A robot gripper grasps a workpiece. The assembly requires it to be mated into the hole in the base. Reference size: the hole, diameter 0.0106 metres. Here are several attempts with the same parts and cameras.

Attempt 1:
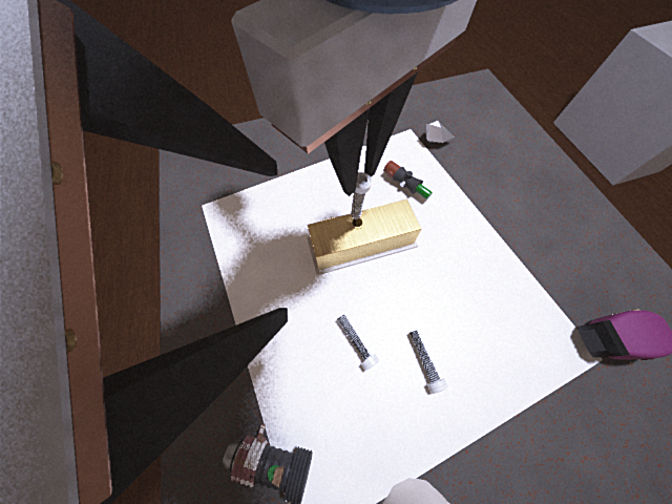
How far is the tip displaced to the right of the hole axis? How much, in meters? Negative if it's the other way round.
-0.0020

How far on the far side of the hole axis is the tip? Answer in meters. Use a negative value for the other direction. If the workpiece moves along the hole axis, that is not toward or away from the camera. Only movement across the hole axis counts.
-0.0026
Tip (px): [355, 214]
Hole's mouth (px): [357, 222]
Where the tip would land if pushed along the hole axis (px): [355, 224]

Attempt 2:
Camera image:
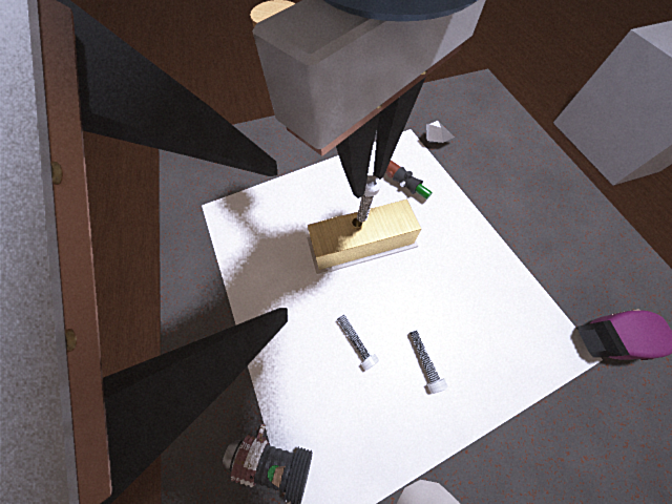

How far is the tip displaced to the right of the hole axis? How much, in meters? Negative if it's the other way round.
0.0039

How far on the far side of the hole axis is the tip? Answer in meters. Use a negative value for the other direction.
-0.0030
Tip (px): [362, 217]
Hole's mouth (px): [357, 222]
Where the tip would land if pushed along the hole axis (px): [361, 225]

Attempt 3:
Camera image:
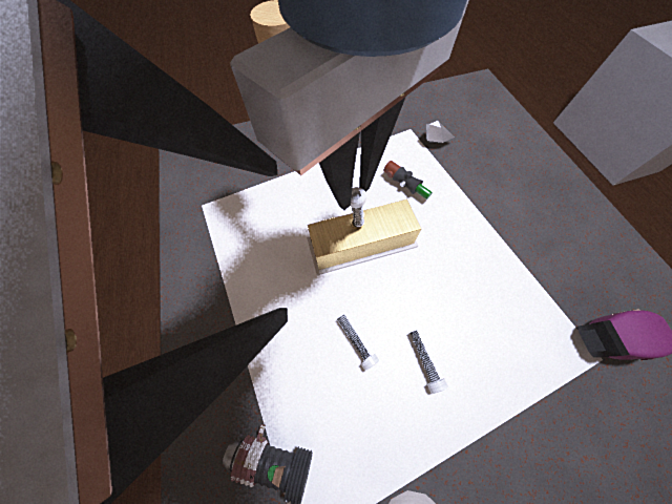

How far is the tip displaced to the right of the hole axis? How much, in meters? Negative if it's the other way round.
0.0017

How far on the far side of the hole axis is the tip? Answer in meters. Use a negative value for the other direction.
-0.0034
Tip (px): [359, 222]
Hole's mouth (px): [357, 222]
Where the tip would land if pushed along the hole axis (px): [358, 225]

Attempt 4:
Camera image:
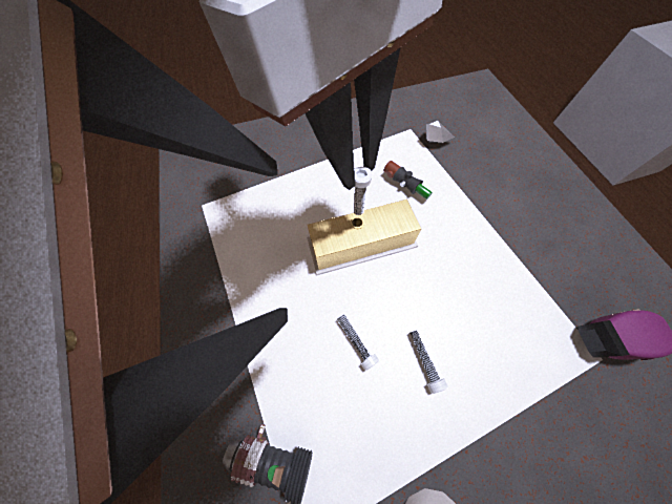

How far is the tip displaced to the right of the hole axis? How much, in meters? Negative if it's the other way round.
0.0000

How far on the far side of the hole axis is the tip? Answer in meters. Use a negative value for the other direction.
0.0002
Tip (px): [358, 211]
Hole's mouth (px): [357, 222]
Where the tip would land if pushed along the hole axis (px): [357, 222]

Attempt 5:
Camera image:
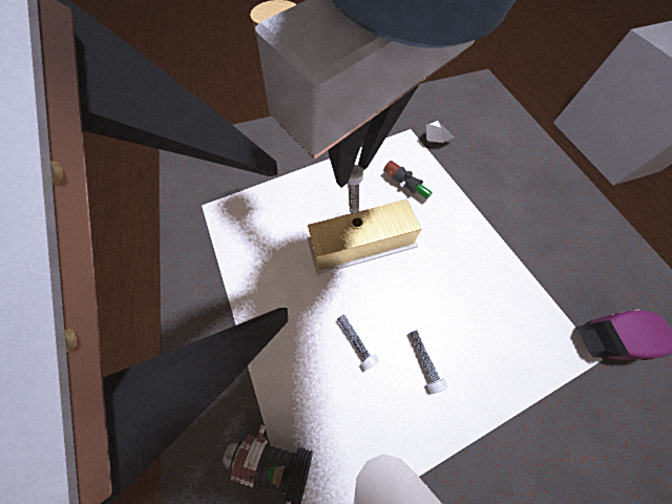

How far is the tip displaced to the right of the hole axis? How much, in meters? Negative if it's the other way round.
-0.0038

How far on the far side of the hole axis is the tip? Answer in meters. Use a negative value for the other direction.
0.0031
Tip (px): [354, 209]
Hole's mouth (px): [357, 222]
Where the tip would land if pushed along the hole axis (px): [353, 219]

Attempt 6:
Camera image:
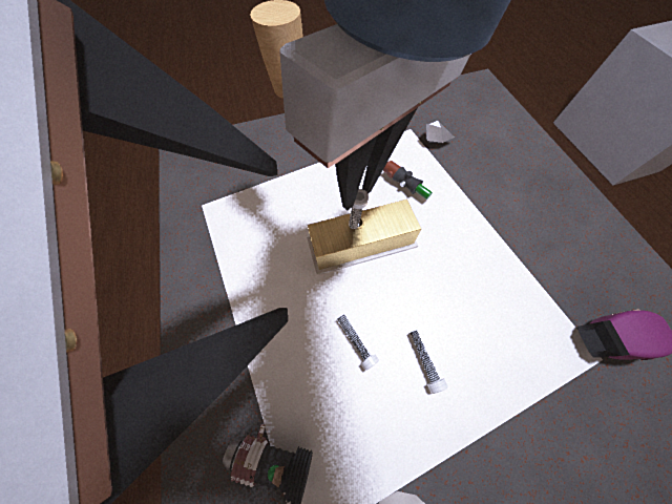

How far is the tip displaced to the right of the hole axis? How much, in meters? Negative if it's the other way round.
-0.0033

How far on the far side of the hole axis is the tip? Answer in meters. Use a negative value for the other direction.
-0.0037
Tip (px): [353, 224]
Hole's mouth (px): [357, 222]
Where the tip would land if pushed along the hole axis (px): [353, 225]

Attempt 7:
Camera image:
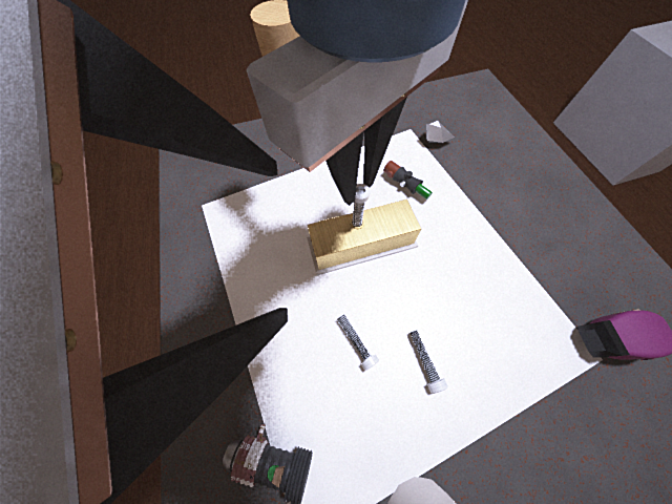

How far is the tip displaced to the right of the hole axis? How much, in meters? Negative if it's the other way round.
-0.0001

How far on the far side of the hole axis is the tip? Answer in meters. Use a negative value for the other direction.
-0.0002
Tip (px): [357, 222]
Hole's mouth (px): [357, 222]
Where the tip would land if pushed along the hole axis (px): [357, 222]

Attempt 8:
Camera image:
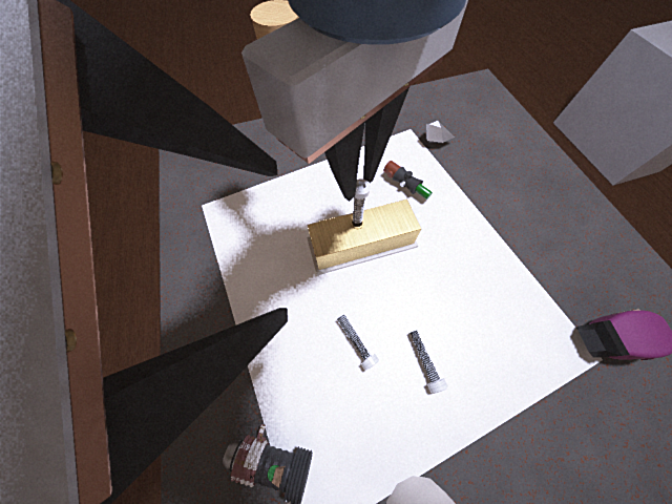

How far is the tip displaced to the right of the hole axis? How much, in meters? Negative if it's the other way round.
0.0000

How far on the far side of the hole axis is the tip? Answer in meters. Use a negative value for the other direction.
0.0000
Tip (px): [357, 219]
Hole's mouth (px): [357, 222]
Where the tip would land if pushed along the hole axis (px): [357, 222]
